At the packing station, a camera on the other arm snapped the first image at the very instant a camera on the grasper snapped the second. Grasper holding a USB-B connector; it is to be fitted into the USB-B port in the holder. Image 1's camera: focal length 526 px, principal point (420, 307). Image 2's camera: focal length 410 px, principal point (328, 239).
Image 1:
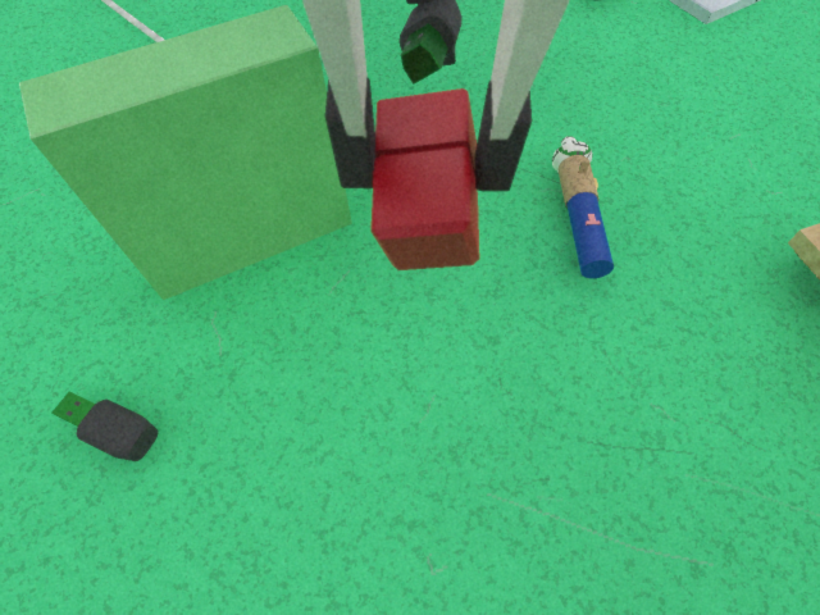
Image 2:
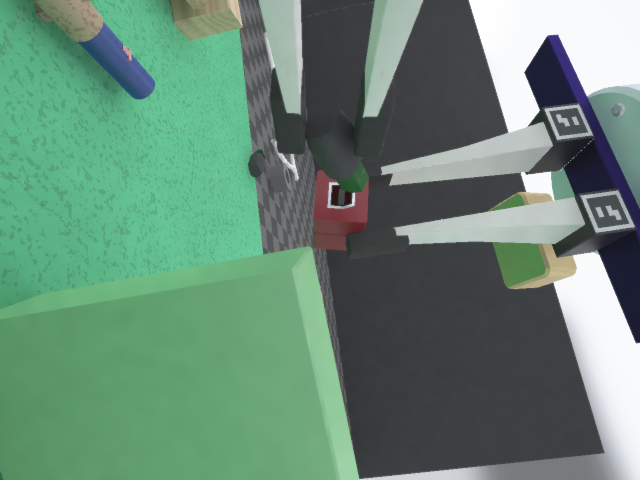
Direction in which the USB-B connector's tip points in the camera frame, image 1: [-0.17, 0.74, -0.65]
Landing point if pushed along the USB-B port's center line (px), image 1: (417, 112)
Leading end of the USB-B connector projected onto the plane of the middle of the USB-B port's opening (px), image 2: (353, 200)
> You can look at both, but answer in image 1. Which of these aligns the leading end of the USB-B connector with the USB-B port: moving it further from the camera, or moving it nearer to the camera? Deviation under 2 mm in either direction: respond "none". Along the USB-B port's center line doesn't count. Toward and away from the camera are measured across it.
Further
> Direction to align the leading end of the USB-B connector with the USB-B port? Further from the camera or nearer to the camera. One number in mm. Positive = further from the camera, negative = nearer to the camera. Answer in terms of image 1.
4
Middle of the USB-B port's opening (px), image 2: (341, 195)
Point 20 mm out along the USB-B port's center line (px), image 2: (345, 167)
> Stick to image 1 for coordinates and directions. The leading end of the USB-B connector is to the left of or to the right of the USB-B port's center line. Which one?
Left
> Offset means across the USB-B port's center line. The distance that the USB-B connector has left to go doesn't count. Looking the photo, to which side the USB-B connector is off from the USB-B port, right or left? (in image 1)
Left
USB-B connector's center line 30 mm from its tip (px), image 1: (437, 14)
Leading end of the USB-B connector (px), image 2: (356, 182)
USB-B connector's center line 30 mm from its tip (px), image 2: (323, 123)
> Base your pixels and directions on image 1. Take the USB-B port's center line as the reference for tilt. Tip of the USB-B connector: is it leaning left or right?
Left.
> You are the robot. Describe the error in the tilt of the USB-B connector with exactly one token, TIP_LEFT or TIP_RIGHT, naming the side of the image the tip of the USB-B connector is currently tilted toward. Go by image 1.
TIP_LEFT
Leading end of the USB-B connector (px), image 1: (418, 63)
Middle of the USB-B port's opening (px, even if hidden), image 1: (429, 123)
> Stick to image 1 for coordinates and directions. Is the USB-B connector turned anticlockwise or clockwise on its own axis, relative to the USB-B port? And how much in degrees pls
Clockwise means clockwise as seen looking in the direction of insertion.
Clockwise, 23.3 deg
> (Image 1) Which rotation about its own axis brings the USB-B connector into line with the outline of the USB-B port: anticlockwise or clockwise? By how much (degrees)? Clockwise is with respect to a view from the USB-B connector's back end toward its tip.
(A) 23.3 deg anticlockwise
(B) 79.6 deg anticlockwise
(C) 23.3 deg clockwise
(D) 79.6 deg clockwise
A
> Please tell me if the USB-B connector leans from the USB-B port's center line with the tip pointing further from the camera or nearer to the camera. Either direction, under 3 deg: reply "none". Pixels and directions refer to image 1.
Nearer
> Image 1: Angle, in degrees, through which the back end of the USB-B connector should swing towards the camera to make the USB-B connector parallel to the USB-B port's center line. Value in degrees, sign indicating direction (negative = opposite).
22.1
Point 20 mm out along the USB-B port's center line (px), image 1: (429, 55)
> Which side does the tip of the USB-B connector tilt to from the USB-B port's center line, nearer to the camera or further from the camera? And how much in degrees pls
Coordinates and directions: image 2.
Nearer, 2.4 deg
